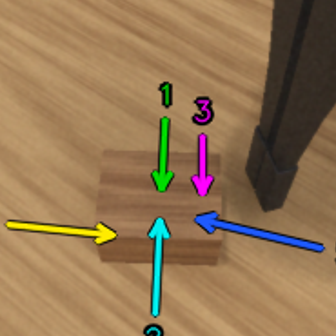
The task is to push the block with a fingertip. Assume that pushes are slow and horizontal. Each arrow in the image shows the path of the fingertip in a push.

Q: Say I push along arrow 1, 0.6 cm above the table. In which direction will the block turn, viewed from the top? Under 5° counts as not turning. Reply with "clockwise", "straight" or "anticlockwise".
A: straight
